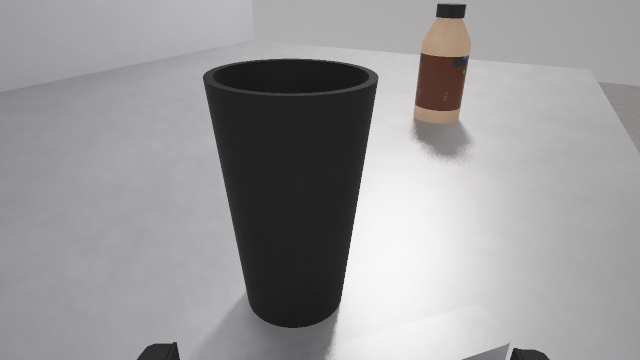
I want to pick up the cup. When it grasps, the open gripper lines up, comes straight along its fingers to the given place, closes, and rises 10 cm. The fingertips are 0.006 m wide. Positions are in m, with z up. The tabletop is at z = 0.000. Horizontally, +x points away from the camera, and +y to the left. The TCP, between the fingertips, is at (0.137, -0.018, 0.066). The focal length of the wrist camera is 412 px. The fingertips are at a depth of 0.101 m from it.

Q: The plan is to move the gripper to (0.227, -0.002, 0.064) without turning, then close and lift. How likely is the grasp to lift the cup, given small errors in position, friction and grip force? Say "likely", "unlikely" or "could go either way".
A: likely

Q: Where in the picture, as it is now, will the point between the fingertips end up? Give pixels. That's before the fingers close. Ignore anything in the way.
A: (298, 190)

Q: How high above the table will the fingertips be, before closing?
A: 0.064 m

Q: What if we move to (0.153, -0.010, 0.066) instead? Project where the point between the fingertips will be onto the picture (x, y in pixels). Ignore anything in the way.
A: (311, 306)

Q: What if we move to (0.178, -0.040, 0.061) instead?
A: (401, 265)

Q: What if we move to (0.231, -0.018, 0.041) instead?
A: (331, 227)

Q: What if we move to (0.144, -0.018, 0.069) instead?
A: (343, 321)

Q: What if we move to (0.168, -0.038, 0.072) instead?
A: (405, 255)

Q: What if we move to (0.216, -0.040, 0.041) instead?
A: (382, 248)
